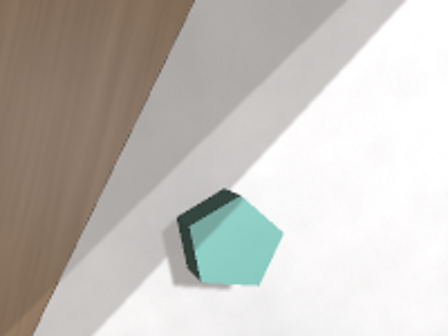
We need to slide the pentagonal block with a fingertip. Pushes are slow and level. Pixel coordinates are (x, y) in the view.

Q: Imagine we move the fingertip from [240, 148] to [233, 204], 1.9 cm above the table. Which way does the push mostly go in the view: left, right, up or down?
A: down

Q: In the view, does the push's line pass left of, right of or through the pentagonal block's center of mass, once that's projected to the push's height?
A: Through it

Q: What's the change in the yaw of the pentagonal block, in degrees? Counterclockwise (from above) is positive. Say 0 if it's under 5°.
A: 0
